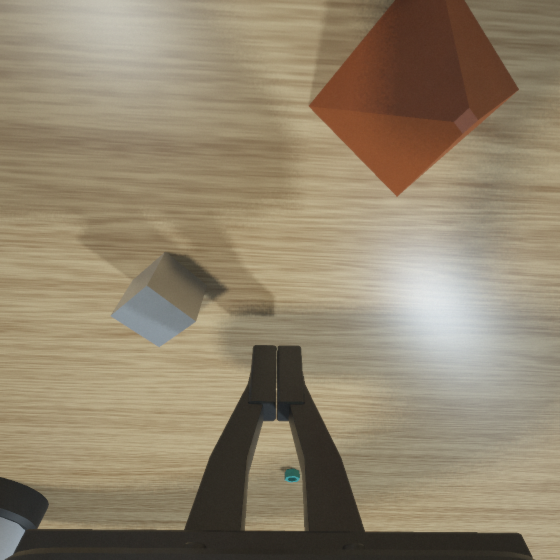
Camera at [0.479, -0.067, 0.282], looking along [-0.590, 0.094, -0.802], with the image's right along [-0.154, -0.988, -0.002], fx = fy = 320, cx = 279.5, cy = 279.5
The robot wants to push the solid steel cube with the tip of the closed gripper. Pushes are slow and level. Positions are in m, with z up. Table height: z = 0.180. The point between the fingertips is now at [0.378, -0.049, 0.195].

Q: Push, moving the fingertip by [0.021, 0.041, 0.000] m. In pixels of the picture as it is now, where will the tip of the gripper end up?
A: [161, 330]

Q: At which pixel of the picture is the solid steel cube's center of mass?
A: [162, 299]

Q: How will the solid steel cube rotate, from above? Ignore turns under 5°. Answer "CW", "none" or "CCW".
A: CW

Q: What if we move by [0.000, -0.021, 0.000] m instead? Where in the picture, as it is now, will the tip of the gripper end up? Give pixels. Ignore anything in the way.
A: [328, 349]

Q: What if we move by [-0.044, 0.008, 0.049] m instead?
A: [272, 538]

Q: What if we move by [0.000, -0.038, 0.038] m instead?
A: [399, 441]
